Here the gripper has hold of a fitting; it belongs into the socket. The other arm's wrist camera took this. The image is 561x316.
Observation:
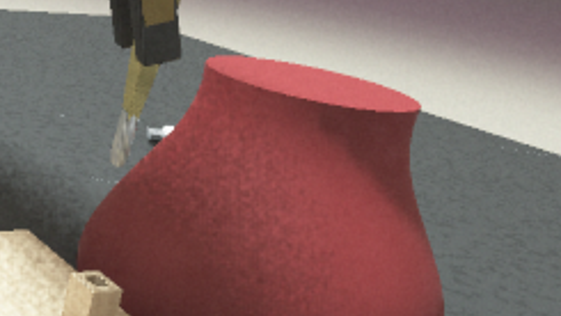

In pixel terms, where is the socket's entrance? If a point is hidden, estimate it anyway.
(96, 280)
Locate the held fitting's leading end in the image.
(116, 164)
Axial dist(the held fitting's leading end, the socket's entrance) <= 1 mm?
no
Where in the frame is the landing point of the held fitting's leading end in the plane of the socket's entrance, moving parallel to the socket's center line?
(91, 279)
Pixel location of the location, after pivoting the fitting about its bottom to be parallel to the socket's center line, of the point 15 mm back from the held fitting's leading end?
(129, 106)
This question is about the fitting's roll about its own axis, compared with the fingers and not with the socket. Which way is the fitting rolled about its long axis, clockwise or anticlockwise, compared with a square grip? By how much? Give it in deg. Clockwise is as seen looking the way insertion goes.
Can't tell exactly from this view: somewhere between 13° clockwise and 30° anticlockwise. A closer look or another angle would help.
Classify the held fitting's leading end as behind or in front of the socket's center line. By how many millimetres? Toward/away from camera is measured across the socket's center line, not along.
0 mm
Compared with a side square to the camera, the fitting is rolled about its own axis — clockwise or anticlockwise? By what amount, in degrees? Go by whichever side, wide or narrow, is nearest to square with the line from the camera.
Unclear from this view: somewhere between 14° anticlockwise and 57° anticlockwise. I'd look again from closer, or from another side.
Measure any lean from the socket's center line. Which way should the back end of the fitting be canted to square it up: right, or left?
It should be canted left.
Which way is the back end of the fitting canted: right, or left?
It's canted right.
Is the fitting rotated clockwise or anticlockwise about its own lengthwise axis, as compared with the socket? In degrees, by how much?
Unclear from this view: probably between 51° clockwise and 7° clockwise. A closer look or another angle would help.
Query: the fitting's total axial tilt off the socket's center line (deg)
3
